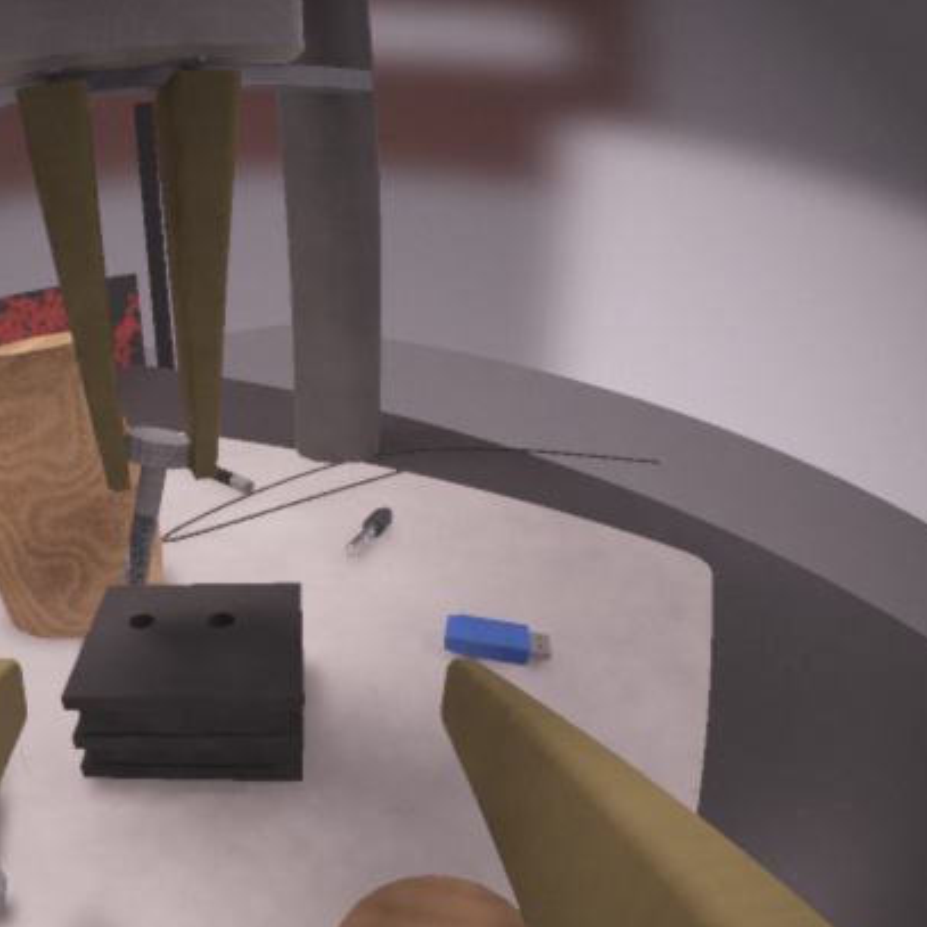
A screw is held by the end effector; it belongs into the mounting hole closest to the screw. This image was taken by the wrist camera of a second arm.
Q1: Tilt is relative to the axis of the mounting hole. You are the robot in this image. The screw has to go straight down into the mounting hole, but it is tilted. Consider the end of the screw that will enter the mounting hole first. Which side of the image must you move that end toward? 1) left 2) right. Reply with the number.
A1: 2
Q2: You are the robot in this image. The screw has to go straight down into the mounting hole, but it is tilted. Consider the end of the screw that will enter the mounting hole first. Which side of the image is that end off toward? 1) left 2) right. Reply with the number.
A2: 1
